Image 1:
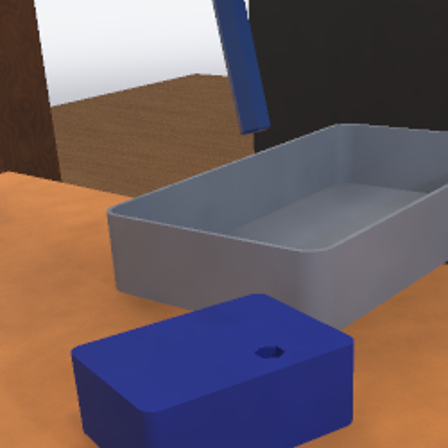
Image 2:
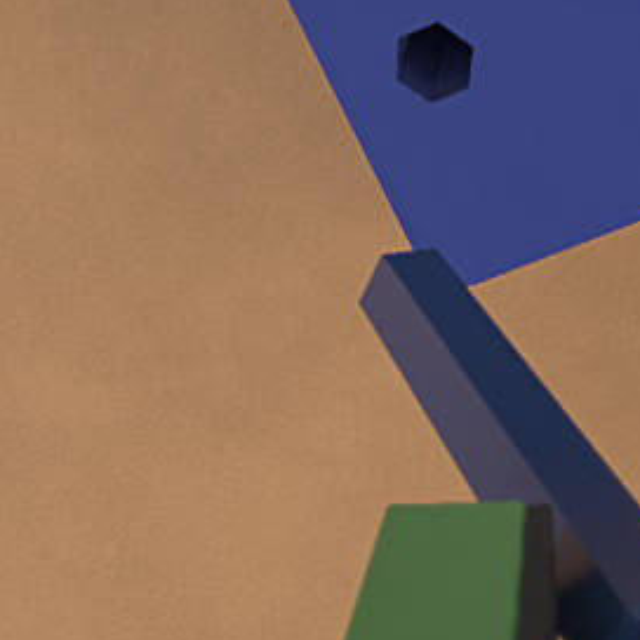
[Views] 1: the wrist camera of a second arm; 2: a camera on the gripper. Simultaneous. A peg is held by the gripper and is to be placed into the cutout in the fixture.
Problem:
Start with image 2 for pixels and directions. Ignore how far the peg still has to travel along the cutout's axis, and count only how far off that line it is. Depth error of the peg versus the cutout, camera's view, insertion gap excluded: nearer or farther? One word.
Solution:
nearer

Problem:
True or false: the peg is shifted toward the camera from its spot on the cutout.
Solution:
True

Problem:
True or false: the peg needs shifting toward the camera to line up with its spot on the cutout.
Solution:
False

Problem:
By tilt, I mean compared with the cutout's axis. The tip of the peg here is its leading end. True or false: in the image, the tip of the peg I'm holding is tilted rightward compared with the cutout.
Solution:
False

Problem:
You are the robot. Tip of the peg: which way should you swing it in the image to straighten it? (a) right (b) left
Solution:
a

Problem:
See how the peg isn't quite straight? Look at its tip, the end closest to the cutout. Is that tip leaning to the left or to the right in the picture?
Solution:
Left

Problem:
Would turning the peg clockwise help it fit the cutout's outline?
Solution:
No.

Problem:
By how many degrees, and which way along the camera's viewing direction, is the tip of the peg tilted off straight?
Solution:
11.5° away from the camera

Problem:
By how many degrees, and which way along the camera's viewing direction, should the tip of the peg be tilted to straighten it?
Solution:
11.5° toward the camera

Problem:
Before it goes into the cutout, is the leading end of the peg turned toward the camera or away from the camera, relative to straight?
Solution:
away

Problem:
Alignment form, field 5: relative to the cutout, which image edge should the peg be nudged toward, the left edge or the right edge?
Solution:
Left edge

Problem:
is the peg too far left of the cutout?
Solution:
no

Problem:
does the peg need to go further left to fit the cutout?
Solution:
yes
